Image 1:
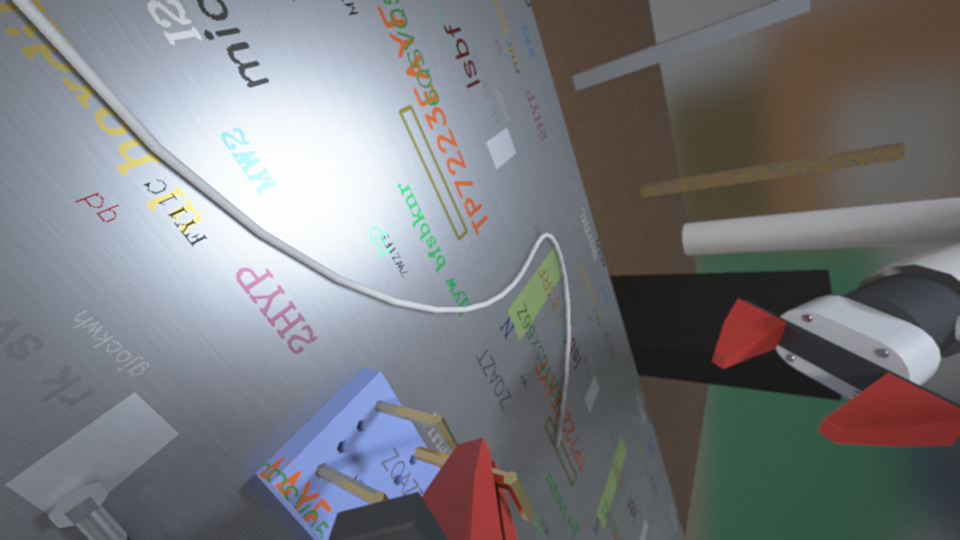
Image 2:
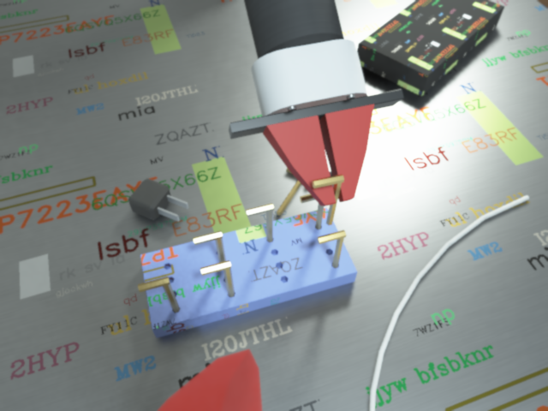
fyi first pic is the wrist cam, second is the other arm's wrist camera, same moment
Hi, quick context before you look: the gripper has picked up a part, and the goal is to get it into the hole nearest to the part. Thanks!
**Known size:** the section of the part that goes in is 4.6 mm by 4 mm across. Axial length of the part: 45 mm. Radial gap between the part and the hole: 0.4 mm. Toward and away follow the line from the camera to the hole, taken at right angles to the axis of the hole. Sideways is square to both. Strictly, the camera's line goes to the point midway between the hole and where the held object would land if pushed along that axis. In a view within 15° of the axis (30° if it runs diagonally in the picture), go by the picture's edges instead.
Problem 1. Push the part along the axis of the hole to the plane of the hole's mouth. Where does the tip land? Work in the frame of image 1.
[363, 432]

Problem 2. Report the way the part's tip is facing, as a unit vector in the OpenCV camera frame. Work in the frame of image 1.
[-0.78, 0.07, 0.63]

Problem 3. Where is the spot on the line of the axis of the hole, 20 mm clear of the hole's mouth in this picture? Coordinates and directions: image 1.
[392, 436]

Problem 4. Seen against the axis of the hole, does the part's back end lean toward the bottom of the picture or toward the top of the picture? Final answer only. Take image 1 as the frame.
Up

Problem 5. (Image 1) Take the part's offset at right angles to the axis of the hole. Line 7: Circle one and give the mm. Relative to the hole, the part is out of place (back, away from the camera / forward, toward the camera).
Back, away from the camera, 2 mm

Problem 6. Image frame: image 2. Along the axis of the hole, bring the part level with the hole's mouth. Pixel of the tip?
[324, 251]

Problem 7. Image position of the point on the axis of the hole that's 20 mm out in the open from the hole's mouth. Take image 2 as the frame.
[332, 235]

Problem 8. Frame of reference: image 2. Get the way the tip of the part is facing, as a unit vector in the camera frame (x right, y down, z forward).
[-0.03, 0.60, 0.80]

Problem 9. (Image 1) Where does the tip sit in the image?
[418, 452]

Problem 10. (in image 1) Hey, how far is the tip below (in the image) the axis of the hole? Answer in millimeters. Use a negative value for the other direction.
2

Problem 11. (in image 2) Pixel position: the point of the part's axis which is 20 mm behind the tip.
[333, 203]

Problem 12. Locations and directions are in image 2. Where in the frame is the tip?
[329, 222]

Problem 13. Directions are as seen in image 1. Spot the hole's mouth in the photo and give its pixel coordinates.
[361, 425]

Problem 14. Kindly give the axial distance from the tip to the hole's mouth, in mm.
34 mm

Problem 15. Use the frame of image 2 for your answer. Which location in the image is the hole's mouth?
[329, 251]

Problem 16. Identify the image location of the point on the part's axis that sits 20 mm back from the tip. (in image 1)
[458, 465]
